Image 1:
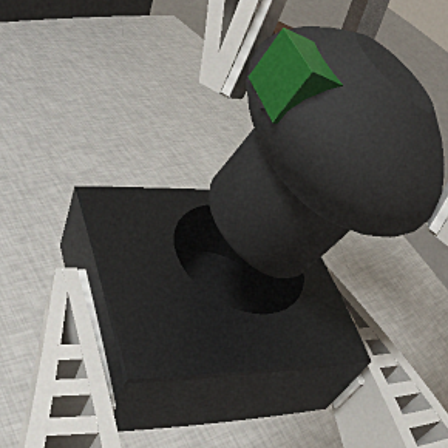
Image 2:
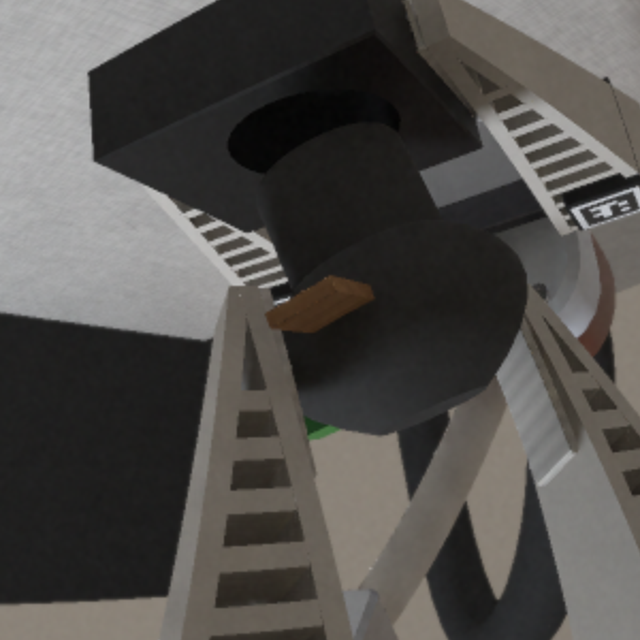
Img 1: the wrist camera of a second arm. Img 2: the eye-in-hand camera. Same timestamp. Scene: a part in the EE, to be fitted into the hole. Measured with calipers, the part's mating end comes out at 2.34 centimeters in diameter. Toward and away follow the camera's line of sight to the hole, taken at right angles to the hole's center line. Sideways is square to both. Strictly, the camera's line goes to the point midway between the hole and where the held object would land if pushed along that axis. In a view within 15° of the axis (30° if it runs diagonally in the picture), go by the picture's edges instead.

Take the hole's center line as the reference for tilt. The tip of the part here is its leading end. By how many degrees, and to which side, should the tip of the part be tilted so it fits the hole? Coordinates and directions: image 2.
15° to the right
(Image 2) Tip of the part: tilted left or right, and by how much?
Left by 15°
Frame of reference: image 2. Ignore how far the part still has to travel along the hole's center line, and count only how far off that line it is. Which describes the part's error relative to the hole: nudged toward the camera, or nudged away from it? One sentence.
It's nudged toward the camera.
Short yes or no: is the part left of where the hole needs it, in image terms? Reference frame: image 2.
No
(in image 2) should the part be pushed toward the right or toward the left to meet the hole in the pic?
toward the left
